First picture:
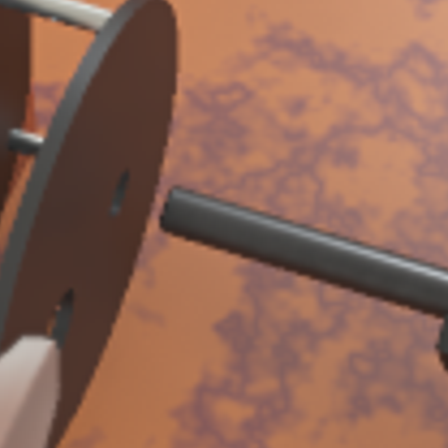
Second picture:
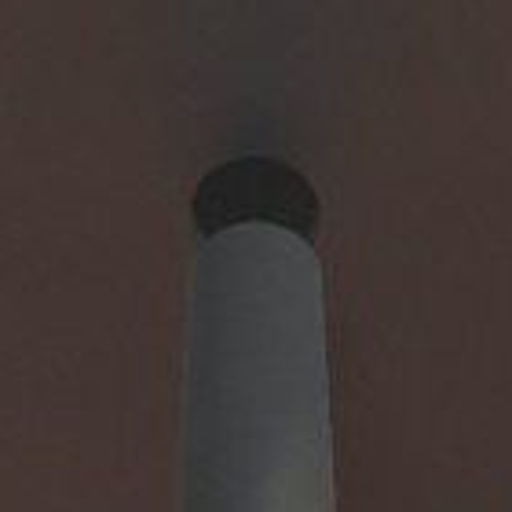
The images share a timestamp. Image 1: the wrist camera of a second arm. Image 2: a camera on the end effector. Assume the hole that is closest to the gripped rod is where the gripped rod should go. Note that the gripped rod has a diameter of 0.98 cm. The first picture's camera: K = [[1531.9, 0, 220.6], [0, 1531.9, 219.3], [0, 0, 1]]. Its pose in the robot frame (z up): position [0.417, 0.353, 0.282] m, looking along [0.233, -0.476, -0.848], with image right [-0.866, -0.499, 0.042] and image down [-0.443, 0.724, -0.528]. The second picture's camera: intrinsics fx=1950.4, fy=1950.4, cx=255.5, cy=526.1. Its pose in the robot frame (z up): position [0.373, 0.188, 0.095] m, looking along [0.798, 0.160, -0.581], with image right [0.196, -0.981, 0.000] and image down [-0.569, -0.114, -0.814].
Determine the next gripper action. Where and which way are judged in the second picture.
It's lined up and straight, so guide it straight in.

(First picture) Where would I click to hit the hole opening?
(119, 193)

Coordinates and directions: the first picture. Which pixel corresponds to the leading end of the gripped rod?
(166, 207)

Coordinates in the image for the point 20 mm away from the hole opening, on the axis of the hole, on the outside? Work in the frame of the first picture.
(215, 223)

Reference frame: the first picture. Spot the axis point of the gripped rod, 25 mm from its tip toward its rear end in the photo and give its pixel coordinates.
(287, 245)

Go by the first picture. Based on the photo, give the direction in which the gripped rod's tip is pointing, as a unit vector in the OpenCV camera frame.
[-0.95, -0.29, 0.13]

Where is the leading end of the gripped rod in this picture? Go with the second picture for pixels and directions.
(254, 277)

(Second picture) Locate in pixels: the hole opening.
(254, 217)

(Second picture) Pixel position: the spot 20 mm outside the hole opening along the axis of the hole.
(254, 347)

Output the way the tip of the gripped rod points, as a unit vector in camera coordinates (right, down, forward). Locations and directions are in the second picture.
[0.00, -0.58, 0.81]

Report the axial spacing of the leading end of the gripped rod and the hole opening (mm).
9.8 mm

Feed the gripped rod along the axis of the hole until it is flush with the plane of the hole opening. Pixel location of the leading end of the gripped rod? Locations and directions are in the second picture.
(254, 217)

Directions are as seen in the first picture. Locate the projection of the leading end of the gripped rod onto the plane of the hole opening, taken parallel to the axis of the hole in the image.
(119, 193)

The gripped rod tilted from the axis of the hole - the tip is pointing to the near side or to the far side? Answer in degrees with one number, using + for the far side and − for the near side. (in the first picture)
0

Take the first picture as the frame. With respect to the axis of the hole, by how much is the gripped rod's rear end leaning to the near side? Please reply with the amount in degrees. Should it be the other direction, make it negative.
0
